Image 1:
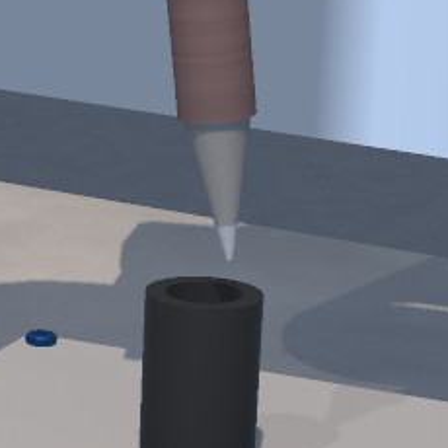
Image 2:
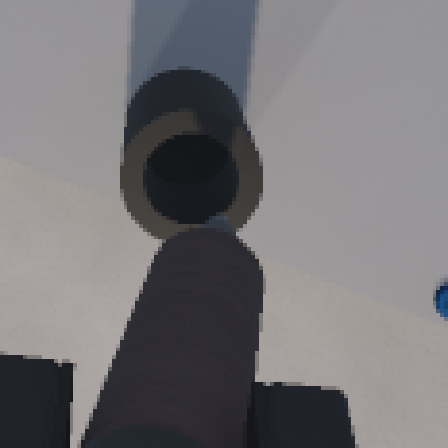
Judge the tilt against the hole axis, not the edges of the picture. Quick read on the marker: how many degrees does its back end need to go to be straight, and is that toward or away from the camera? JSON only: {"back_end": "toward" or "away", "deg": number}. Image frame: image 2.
{"back_end": "away", "deg": 2}
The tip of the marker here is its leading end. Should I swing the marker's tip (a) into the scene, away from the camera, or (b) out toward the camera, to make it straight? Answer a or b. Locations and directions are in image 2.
b
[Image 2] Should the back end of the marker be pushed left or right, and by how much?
Right, 7°
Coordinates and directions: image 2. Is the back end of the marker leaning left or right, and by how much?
Left, 7°
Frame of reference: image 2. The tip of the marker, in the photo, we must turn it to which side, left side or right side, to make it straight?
left
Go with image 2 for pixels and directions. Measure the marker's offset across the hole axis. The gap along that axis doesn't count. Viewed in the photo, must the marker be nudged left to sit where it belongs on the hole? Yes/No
Yes
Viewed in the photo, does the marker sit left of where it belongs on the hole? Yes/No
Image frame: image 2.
No
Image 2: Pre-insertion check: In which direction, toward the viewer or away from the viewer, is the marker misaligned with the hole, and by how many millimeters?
Away from the viewer, 4.5 mm
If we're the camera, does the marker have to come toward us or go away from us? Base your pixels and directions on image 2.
toward us
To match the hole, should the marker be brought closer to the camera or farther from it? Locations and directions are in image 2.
Closer
